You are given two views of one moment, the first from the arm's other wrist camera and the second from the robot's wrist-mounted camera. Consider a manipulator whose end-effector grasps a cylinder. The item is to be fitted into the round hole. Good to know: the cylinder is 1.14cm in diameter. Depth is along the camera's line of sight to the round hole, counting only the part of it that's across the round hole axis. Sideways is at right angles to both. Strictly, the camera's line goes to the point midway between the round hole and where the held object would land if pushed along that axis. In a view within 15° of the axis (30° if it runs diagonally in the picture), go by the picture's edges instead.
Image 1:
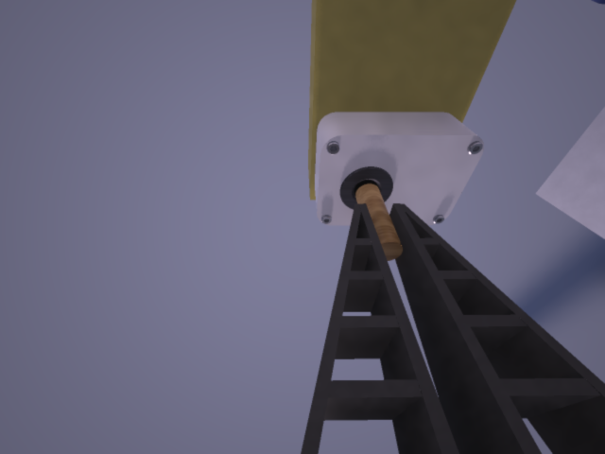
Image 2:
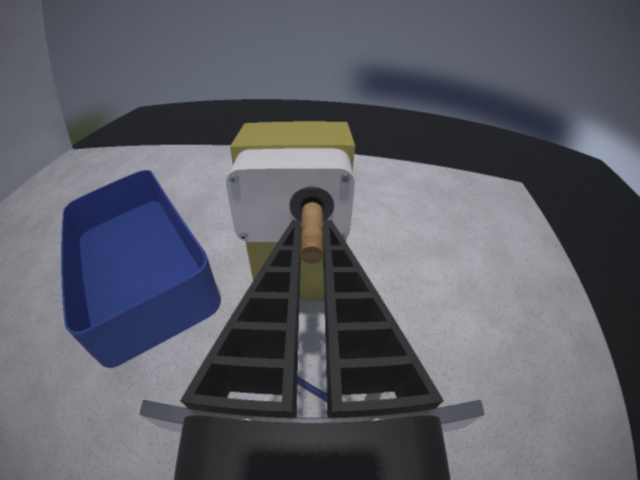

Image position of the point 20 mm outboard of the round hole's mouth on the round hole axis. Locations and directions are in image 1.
[375, 217]

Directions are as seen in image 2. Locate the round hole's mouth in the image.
[311, 207]

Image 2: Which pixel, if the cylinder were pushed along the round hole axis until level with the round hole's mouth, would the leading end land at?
[312, 208]

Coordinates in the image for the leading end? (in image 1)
[367, 193]

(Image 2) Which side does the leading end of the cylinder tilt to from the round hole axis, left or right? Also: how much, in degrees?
0°

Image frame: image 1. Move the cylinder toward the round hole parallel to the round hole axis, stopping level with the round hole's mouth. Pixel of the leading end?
[366, 190]

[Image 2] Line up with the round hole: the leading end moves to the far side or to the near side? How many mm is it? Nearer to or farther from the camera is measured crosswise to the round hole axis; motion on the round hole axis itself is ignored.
1 mm to the near side

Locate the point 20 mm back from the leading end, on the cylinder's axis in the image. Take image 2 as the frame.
[312, 232]

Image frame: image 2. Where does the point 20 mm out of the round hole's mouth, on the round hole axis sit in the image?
[311, 228]

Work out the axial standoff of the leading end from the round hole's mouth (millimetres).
3

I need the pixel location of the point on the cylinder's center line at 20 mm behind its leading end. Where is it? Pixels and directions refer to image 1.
[376, 221]

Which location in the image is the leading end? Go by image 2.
[312, 210]

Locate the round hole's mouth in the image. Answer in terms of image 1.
[366, 191]
